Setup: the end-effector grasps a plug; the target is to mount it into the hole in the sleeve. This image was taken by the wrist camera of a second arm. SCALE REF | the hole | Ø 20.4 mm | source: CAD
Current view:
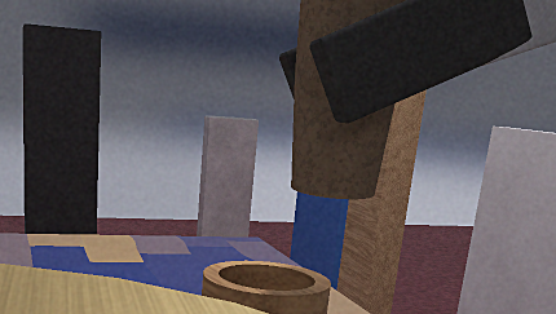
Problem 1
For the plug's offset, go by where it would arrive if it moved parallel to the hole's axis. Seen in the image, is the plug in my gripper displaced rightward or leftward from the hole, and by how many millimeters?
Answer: Rightward, 11.4 mm
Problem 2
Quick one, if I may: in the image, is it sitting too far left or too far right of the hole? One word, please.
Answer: right
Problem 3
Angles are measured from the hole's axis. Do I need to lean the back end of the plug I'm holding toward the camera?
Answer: No.
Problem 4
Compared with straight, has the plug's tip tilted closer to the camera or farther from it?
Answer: Farther from the camera.
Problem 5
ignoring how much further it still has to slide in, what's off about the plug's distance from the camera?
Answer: it's too far
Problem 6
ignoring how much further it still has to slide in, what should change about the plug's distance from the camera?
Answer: make it closer
